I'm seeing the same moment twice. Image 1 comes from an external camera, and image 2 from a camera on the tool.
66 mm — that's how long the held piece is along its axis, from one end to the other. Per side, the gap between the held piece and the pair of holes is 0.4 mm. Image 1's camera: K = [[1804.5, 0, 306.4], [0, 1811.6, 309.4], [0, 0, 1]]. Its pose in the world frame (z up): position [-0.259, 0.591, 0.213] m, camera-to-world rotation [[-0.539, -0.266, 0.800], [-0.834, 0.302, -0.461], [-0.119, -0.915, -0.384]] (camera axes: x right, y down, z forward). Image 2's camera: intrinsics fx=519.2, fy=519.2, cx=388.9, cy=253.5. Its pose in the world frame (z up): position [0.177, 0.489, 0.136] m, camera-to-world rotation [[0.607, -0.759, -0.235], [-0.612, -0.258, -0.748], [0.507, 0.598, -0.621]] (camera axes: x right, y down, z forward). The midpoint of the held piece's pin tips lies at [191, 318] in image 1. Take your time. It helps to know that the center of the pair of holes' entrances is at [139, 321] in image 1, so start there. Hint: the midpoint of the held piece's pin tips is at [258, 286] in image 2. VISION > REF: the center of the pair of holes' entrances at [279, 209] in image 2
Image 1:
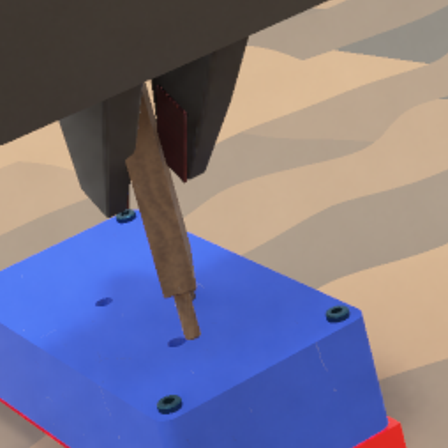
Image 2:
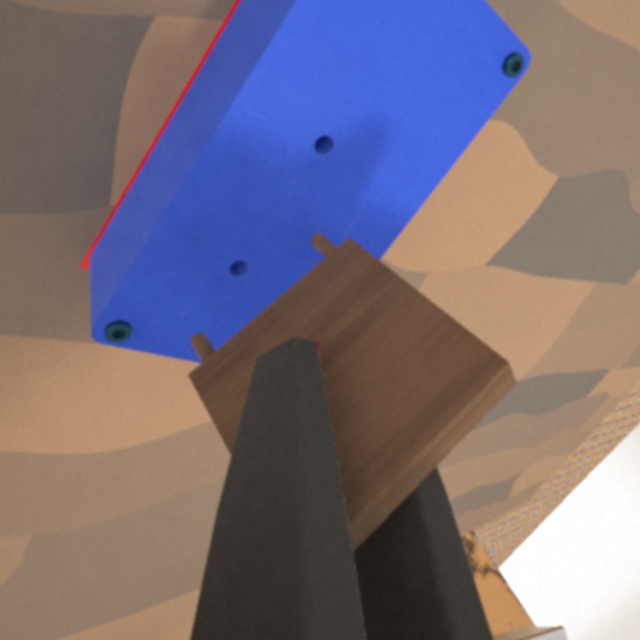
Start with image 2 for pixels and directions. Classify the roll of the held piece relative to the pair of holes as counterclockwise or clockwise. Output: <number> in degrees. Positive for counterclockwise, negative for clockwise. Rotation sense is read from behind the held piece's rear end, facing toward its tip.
-27
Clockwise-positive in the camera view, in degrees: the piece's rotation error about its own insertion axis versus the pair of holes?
27°
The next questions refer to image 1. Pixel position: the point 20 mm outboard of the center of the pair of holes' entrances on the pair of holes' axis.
[118, 253]
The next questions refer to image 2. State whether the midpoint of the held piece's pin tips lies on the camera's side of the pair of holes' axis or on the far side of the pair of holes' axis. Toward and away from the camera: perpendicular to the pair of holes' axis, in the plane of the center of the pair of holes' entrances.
Far side
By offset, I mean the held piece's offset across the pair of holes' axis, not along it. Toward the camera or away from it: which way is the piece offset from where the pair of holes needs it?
Away
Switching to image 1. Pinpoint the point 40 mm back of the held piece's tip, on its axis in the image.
[148, 165]
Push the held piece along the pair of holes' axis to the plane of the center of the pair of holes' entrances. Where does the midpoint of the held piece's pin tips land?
[195, 334]
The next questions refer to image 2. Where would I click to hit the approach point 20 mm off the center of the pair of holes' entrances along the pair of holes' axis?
[304, 254]
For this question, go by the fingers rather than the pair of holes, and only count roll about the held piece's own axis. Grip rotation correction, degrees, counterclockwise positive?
+26°
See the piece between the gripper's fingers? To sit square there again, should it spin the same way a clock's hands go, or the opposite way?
It should spin the opposite way to a clock's hands, by 26°.
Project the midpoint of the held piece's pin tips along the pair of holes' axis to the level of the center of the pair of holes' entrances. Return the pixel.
[254, 276]
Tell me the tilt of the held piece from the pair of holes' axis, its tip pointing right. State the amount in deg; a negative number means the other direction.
-12
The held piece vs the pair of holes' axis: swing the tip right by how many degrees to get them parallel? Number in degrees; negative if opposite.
12
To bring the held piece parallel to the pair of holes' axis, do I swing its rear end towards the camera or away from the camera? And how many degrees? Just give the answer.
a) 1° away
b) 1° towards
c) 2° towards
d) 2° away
d
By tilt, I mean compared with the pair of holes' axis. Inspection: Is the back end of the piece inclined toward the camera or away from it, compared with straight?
The back end is inclined 2° toward the camera.
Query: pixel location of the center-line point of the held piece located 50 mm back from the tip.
[365, 411]
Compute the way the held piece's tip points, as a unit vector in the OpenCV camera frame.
[-0.59, -0.44, 0.68]
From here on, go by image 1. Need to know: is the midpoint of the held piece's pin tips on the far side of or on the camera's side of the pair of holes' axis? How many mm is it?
Camera's side, 17 mm
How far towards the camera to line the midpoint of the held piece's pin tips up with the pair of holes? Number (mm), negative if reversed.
-17
